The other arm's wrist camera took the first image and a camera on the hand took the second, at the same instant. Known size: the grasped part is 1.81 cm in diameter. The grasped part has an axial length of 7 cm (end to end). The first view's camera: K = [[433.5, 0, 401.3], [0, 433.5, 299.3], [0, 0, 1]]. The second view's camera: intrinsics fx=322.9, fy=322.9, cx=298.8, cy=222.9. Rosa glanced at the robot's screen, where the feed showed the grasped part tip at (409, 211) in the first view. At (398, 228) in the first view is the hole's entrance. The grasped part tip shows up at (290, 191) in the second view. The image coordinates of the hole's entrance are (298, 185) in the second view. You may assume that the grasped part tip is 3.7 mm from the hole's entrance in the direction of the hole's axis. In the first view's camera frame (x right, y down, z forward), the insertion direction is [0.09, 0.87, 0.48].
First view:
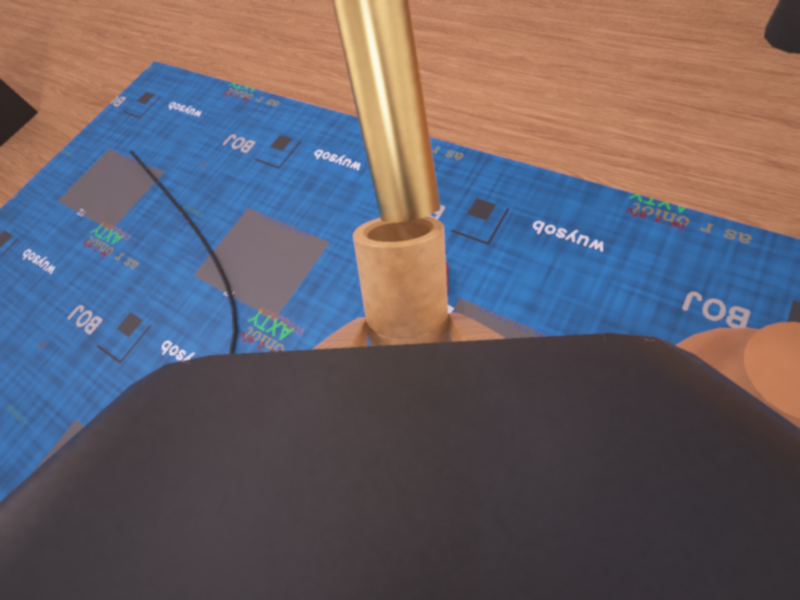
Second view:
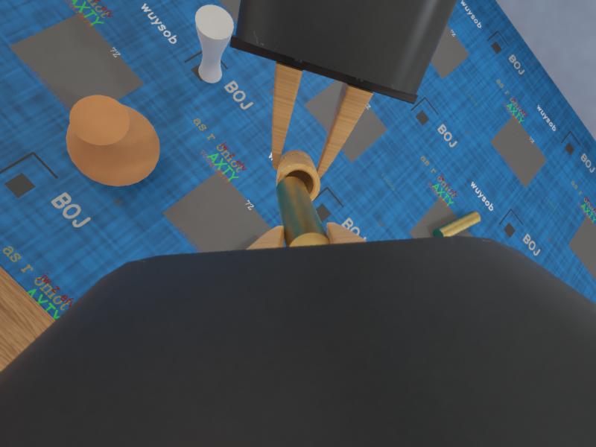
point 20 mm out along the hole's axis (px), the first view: (391, 158)
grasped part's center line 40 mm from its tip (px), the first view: (381, 59)
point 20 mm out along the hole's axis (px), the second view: (300, 196)
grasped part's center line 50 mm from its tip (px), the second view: (302, 229)
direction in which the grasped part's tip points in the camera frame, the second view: [-0.13, -0.44, 0.89]
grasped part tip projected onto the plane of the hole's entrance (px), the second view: (290, 189)
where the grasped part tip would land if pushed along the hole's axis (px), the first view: (410, 223)

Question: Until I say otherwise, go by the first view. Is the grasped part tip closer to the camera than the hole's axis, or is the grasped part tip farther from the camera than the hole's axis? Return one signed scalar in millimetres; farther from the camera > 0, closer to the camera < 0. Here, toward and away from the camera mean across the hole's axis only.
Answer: 3.4

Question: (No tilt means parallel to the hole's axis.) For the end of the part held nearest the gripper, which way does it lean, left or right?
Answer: left

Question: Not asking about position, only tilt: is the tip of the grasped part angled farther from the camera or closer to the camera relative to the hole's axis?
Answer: closer

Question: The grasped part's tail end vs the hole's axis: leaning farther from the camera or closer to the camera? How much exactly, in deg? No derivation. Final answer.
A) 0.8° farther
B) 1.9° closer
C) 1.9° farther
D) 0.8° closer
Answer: C

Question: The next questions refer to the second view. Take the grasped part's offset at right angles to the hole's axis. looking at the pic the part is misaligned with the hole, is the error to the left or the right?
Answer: to the left
